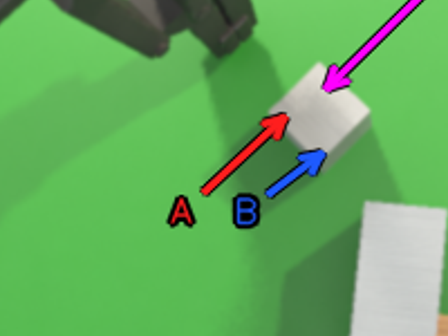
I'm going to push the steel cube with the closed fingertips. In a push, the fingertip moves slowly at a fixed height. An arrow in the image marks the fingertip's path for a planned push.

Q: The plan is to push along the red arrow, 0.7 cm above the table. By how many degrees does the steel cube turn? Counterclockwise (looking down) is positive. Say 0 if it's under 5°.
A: -23
